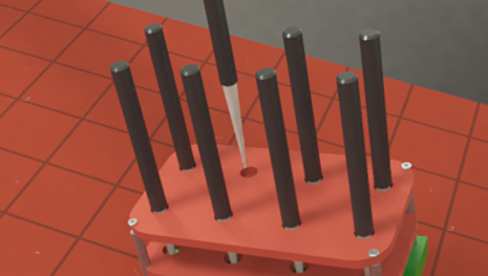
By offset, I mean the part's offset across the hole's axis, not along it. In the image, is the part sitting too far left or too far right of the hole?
Left
